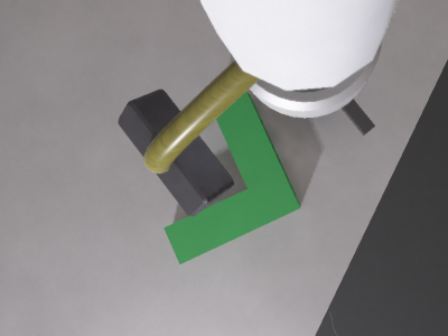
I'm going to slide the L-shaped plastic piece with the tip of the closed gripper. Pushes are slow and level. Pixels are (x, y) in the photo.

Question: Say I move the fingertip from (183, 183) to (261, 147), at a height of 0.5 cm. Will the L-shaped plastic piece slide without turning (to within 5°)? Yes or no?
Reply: No
